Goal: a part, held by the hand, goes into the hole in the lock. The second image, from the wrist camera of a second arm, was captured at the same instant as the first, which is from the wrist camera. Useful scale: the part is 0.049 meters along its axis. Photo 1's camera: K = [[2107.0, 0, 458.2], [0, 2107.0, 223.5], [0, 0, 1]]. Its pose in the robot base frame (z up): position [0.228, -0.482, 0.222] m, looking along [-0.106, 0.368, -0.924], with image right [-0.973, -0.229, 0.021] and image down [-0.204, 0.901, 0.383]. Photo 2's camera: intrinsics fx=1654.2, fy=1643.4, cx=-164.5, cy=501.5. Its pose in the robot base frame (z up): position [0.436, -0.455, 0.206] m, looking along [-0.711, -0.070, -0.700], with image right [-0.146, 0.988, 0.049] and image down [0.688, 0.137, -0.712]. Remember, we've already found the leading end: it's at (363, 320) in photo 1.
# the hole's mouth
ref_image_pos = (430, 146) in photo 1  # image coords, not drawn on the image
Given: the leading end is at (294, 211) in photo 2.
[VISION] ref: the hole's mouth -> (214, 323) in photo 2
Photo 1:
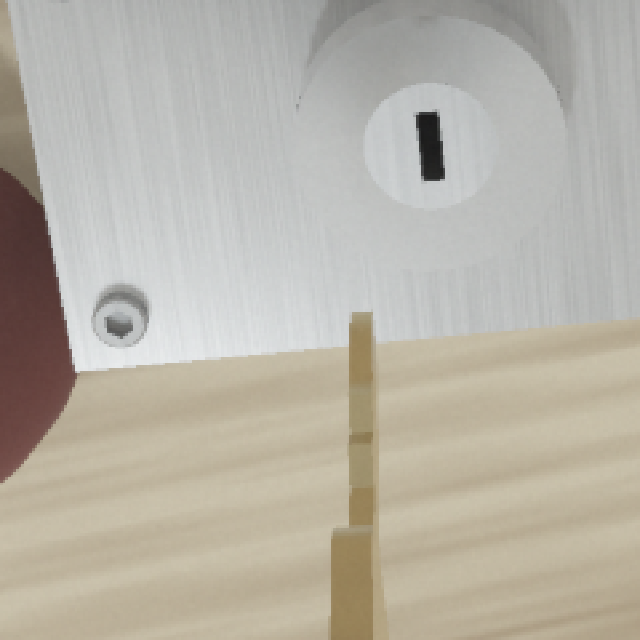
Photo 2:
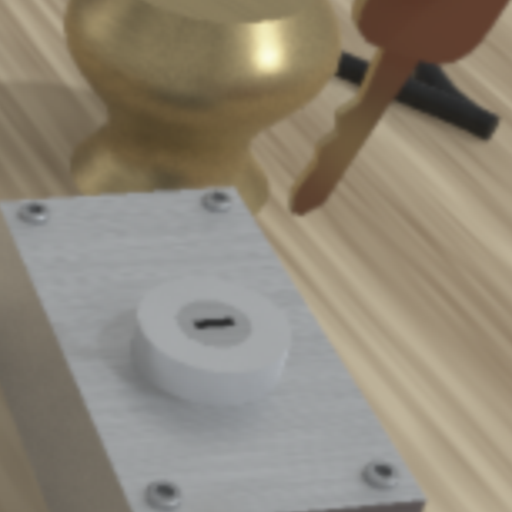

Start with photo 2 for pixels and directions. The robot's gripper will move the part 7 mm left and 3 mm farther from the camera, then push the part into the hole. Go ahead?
Not yet. Swing the part's tail end 16° left and 8° closer to the camera, pivoting on its leading end. Then make that move, and guide it straight in.
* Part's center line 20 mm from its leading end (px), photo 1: (363, 501)
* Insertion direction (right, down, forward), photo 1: [-0.02, -0.38, 0.92]
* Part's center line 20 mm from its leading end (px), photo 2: (366, 100)
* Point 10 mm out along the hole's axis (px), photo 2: (227, 275)
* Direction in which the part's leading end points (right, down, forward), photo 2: [-0.35, 0.70, 0.63]
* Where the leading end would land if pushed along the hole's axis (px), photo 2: (255, 345)
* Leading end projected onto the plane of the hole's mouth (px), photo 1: (369, 201)
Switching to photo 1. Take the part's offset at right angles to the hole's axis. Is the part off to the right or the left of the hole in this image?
The left
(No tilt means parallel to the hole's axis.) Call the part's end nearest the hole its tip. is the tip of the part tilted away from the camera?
no
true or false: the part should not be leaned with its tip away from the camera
false
